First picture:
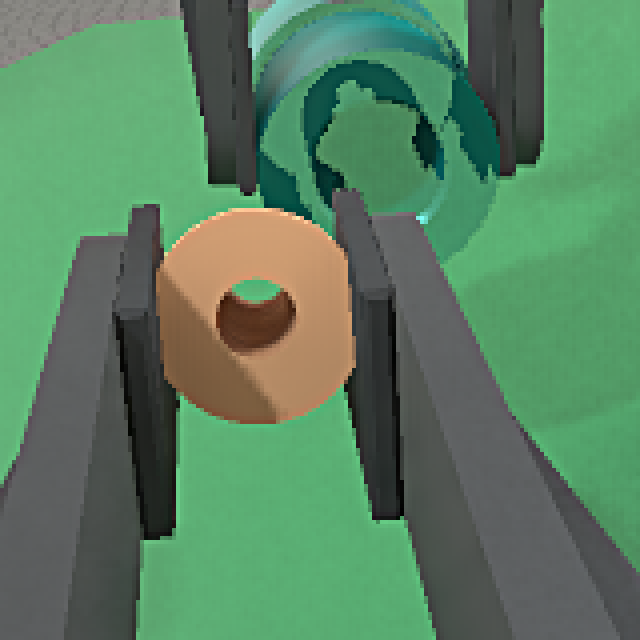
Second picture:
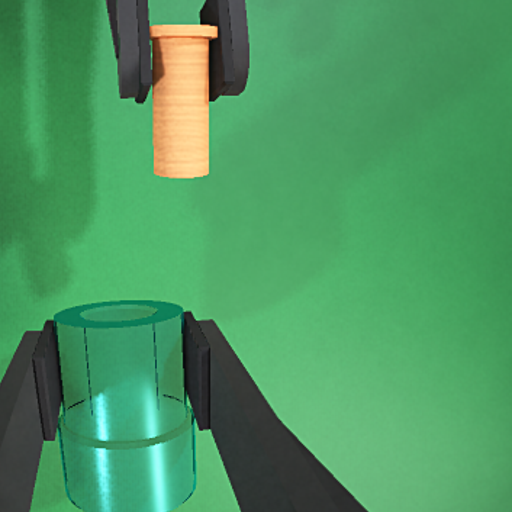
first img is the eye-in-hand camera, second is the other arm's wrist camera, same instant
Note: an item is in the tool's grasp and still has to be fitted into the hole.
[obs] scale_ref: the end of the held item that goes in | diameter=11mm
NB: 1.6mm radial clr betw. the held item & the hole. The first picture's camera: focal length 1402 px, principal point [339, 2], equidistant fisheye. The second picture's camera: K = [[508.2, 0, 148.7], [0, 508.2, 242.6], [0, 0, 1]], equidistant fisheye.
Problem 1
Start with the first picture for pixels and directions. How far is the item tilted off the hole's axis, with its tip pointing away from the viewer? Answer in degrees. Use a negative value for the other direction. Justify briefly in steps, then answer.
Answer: Tip at [256, 270]
20 mm back along its center line: [256, 301]
If it were straight, that would be at [265, 367]
The difference has a component of 62.4 px toward the viewer
At about 12.32 px/mm, that's 62.4 / 12.32 = 5.1 mm
Its rear end leans asin(5.1 / 20) = 15° that way, so its tip points away from the viewer
So: 15
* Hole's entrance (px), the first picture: [380, 168]
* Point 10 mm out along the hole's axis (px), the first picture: [392, 198]
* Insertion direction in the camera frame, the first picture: [-0.09, -0.18, 0.98]
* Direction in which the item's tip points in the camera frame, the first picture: [-0.06, 0.08, 1.00]
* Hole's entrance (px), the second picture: [118, 312]
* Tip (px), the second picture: [181, 172]
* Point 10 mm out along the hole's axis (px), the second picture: [115, 263]
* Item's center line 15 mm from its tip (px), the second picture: [180, 97]
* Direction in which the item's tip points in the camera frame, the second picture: [0.02, 0.95, 0.32]
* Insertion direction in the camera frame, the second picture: [0.05, 1.00, 0.07]
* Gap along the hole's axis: 27.4 mm
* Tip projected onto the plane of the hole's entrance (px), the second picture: [187, 307]
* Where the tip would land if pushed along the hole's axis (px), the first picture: [248, 177]

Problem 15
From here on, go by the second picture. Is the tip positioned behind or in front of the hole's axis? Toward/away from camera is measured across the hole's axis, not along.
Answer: Behind

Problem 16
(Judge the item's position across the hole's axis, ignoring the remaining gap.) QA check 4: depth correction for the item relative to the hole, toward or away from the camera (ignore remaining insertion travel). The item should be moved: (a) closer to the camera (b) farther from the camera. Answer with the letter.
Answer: a

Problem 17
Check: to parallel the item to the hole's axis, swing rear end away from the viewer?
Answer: Yes

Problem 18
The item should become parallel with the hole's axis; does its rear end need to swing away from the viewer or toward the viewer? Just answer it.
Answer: Away
